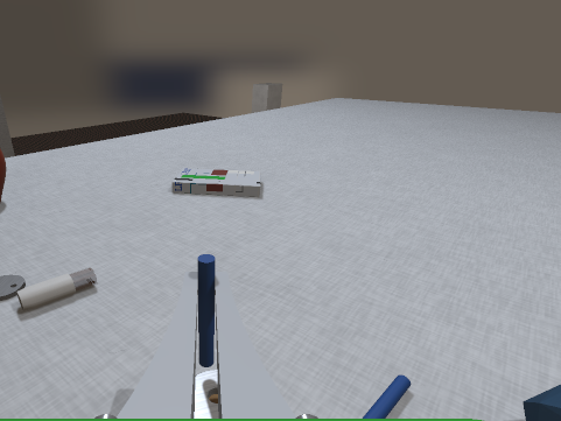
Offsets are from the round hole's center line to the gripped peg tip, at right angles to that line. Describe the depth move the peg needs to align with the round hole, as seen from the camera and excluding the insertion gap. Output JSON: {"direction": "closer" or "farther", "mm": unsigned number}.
{"direction": "closer", "mm": 10}

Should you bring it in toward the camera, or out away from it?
In toward the camera

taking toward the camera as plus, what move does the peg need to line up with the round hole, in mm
+10 mm

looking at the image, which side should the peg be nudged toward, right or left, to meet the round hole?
right
